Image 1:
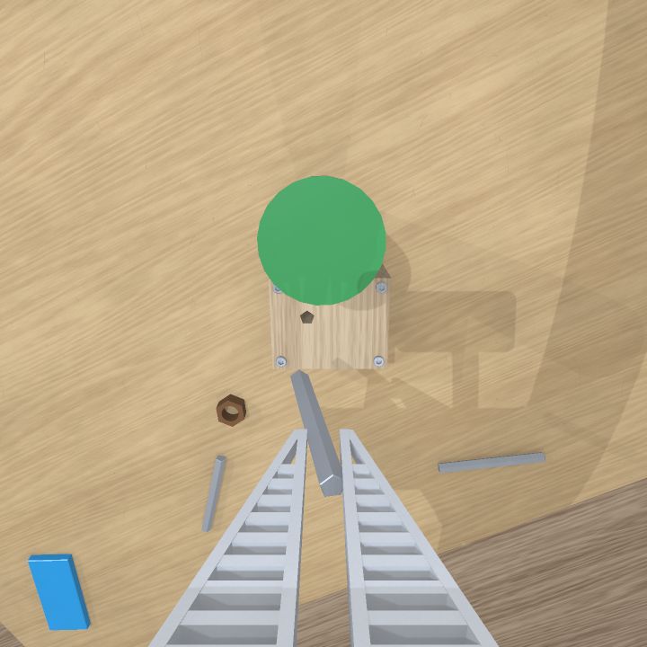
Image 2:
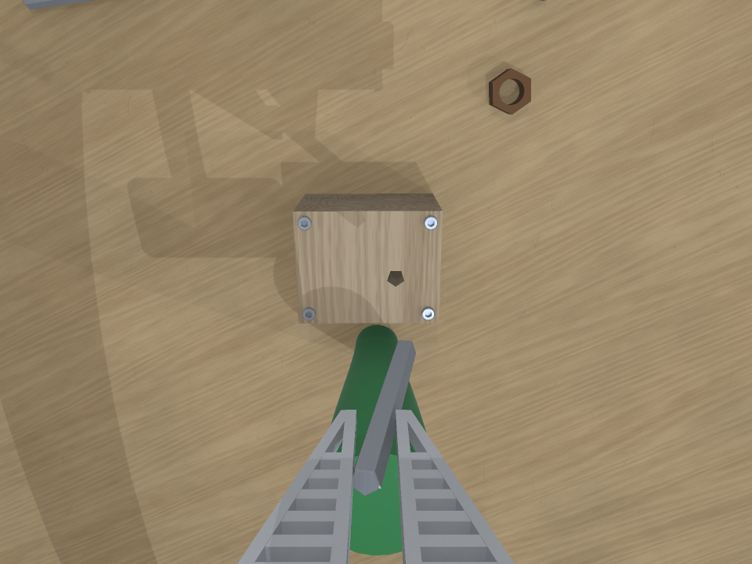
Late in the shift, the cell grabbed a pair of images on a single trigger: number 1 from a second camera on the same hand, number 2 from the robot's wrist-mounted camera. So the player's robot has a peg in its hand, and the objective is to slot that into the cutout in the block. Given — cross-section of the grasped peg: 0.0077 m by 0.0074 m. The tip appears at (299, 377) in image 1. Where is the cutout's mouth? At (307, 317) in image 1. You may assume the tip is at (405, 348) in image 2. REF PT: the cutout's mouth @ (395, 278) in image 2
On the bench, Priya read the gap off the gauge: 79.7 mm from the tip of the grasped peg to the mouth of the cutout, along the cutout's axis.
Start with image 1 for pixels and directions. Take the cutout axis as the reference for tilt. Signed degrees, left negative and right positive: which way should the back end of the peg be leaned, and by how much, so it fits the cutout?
-10°

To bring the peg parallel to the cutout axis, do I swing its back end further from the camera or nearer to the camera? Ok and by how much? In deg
Further, 1 deg

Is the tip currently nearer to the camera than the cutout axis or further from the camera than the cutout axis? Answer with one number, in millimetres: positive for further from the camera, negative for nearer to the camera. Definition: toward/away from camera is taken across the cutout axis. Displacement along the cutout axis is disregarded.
1

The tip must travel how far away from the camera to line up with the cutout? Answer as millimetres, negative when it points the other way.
-1
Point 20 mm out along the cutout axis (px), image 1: (305, 329)
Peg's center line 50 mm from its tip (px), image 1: (319, 443)
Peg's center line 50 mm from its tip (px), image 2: (380, 429)
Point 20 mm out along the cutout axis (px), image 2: (397, 292)
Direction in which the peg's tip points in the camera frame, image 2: [0.18, -0.32, 0.93]
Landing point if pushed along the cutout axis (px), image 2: (397, 276)
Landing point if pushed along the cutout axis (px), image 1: (305, 318)

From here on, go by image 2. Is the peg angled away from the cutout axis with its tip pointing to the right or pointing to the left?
Right
